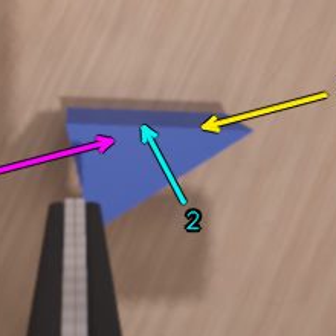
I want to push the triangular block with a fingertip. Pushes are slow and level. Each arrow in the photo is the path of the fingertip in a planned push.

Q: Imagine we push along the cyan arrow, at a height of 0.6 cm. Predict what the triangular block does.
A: It slides, and turns counterclockwise by about 35° (seen from above).
